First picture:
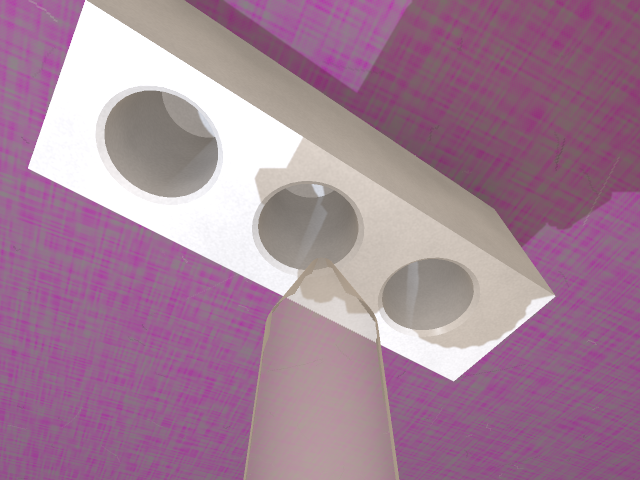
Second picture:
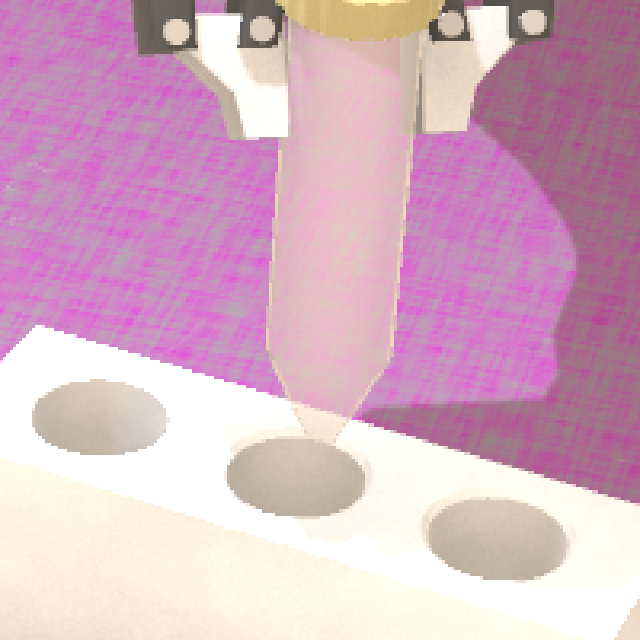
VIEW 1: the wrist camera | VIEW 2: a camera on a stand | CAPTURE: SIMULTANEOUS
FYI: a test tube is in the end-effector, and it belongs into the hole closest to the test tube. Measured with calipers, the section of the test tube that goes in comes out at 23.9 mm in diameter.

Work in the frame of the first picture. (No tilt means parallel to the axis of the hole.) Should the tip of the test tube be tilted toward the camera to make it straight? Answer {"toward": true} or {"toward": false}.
{"toward": false}

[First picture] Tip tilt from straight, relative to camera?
3° toward the camera.

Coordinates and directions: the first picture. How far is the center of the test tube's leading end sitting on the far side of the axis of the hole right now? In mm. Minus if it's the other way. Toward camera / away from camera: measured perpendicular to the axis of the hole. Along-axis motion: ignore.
3

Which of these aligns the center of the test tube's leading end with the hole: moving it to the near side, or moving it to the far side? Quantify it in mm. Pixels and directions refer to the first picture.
Near side, 3 mm
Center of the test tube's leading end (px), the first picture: [321, 267]
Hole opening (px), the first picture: [308, 232]
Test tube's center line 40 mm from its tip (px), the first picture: [321, 409]
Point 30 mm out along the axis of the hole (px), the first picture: [305, 306]
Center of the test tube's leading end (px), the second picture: [321, 435]
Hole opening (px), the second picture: [296, 471]
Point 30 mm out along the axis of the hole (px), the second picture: [305, 344]
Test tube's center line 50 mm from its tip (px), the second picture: [339, 223]
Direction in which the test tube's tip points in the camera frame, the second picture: [-0.09, 0.79, 0.60]
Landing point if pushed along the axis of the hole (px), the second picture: [317, 481]
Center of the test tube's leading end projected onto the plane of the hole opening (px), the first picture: [321, 243]
